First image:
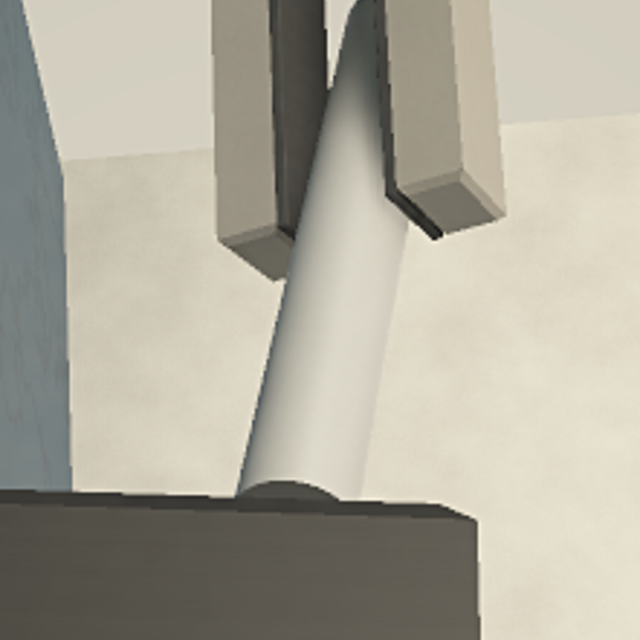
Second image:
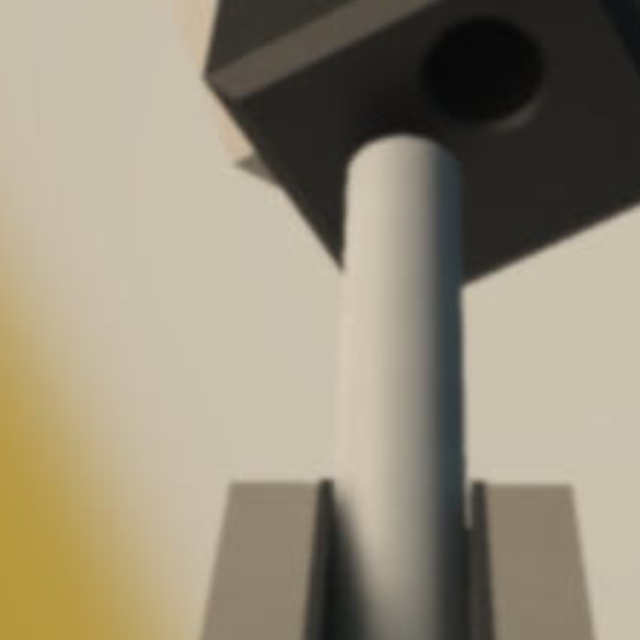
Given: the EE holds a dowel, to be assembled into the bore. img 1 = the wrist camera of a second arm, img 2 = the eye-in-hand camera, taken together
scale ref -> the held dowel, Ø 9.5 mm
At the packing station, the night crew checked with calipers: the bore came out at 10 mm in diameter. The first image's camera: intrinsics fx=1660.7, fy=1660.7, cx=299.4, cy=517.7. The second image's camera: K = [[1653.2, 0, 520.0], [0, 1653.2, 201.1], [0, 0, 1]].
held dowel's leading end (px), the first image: (293, 521)
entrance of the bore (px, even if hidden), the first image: (160, 545)
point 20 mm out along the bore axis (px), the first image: (175, 311)
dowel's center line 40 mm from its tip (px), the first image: (363, 177)
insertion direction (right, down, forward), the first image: [-0.02, 0.90, -0.44]
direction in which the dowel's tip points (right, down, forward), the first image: [-0.15, 0.77, -0.62]
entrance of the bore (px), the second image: (484, 76)
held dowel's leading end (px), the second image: (404, 176)
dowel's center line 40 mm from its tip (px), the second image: (399, 602)
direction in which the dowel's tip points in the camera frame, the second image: [-0.04, -0.73, 0.68]
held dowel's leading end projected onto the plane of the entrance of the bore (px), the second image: (404, 153)
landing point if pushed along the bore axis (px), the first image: (292, 568)

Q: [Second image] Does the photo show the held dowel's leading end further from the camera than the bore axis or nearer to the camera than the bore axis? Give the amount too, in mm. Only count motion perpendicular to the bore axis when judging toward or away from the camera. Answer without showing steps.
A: further, 7 mm

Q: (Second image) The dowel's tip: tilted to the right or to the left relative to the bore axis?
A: right

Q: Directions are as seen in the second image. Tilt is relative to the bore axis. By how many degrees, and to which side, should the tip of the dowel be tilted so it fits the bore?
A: 1.9° to the left

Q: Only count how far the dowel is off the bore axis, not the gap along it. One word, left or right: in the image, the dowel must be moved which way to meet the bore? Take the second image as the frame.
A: right

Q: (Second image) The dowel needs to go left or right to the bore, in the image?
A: Right

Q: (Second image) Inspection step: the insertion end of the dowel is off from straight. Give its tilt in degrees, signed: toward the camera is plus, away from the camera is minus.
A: 14.6°

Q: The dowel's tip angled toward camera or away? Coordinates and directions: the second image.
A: toward
